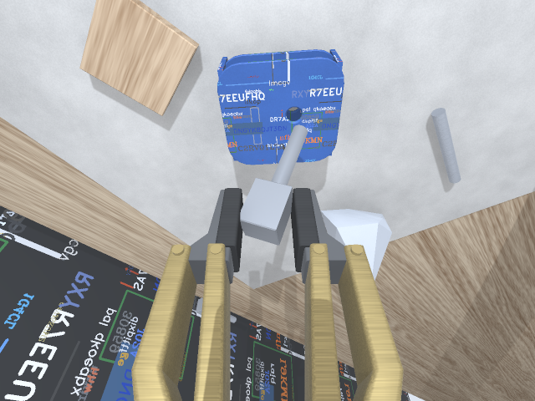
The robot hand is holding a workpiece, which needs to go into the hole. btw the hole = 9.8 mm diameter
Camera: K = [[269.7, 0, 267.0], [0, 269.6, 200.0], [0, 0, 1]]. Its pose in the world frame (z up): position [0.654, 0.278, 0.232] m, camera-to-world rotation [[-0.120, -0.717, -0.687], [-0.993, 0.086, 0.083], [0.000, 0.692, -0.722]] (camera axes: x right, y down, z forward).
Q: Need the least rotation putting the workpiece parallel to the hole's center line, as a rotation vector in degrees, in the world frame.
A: [22, 15, 0]

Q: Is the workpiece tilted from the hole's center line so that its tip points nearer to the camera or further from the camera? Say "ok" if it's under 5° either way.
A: nearer

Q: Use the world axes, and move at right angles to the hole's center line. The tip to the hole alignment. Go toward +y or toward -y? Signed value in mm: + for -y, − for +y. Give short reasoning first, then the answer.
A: Move to the right ≈ -2.4 mm, along [0.10, -0.99, 0.00]
Move further from the camera ≈ -4.2 mm, along [-0.99, -0.10, 0.00]
y: -2.4 × -0.99 + -4.2 × -0.1 = 2.8 mm
Final answer: -2.8

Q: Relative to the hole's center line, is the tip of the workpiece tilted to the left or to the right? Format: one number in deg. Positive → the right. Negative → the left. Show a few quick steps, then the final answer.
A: Tip at (300, 130)
50 mm back along its center line: (272, 198)
If it were straight, that would be at (309, 183)
The difference has a component of 40.1 px to the left
At about 2.0 px/mm, that's 40.1 / 2.0 = 20.0 mm
Its tail end leans asin(20.0 / 50) = 24° that way, so its tip points to the right
Final answer: 24

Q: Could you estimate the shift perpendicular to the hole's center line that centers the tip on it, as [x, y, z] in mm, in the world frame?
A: [3.9, 2.8, 0.0]

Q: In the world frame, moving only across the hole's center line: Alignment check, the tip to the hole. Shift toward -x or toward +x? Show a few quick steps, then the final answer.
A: Move to the right ≈ -2.4 mm, along [0.10, -0.99, 0.00]
Move further from the camera ≈ -4.2 mm, along [-0.99, -0.10, 0.00]
x: -2.4 × 0.1 + -4.2 × -0.99 = 3.9 mm
Final answer: +x

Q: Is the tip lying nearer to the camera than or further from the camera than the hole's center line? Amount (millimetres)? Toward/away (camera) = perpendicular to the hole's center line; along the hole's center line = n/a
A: 4.2 mm further

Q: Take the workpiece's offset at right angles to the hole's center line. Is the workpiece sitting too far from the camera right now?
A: Yes

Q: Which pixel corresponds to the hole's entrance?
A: (294, 115)

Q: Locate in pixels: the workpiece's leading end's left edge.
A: (293, 129)

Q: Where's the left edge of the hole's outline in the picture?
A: (286, 116)

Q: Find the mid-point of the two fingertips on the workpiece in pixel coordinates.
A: (267, 202)

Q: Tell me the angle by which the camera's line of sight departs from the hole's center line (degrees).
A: 27

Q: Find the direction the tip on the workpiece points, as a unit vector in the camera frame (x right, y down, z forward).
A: [0.34, -0.83, 0.44]

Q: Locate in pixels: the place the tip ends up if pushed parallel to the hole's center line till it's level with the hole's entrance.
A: (298, 120)
